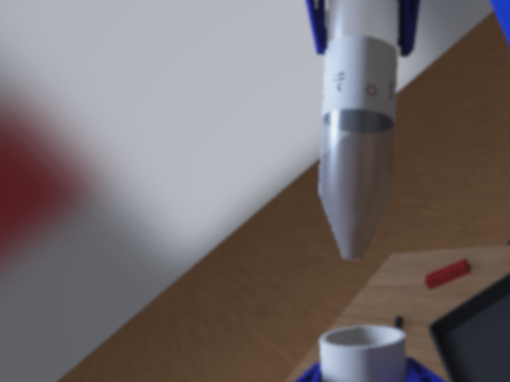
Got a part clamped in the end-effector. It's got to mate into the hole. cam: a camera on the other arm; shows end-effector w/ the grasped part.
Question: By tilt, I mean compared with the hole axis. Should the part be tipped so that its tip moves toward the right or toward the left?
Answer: Its tip should move toward the right.

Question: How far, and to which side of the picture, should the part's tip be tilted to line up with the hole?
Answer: 5° to the right

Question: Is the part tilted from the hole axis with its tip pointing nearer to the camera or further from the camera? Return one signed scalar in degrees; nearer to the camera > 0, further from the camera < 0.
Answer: +10

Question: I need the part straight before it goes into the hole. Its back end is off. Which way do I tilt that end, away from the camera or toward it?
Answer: Toward the camera.
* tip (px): (352, 259)
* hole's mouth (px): (362, 336)
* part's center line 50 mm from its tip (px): (360, 92)
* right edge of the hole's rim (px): (400, 334)
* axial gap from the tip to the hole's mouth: 23 mm
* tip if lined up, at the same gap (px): (359, 259)
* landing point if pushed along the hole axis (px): (355, 335)
